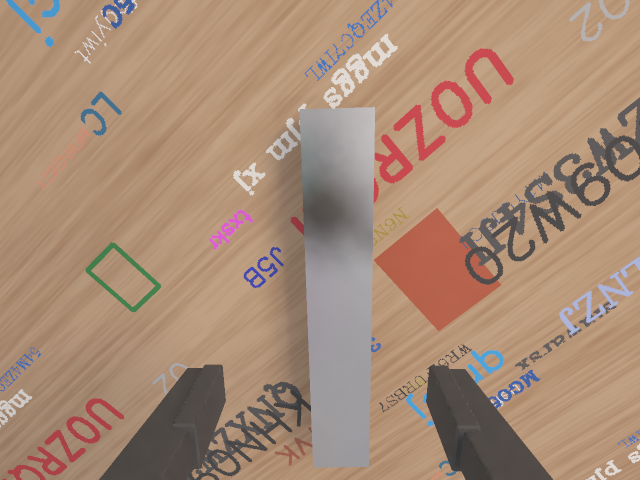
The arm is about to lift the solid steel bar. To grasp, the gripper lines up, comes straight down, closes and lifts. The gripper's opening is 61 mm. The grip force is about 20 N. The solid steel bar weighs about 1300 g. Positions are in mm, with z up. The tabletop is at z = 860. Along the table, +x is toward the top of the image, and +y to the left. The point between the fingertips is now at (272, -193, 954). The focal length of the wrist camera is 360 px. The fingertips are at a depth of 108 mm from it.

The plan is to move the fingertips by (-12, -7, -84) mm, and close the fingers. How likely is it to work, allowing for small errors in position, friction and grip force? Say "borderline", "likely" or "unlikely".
likely

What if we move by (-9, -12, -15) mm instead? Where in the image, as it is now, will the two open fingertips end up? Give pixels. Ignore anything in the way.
(271, 376) and (447, 377)

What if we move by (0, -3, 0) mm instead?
(233, 383) and (436, 384)
